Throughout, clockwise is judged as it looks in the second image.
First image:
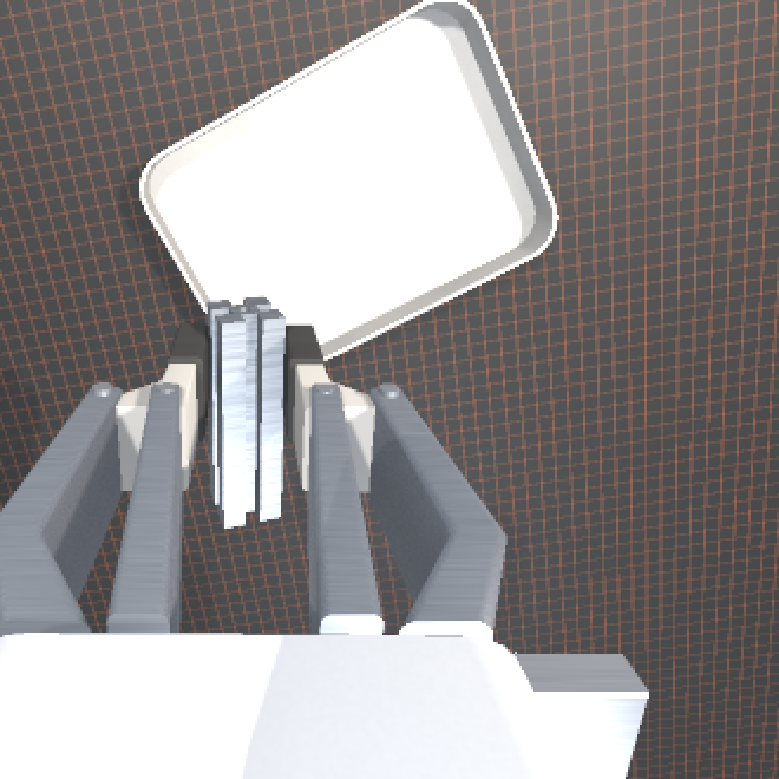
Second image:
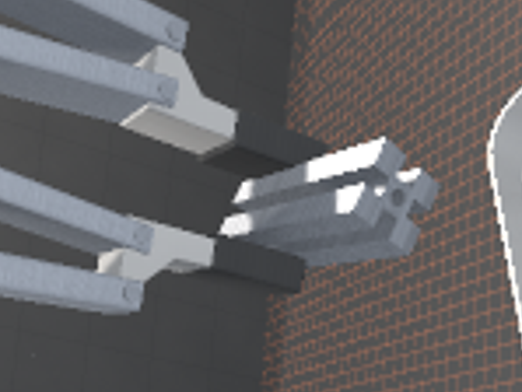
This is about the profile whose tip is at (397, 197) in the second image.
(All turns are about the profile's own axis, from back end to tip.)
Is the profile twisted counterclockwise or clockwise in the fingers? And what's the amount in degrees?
clockwise, 17°
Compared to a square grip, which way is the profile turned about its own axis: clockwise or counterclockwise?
clockwise
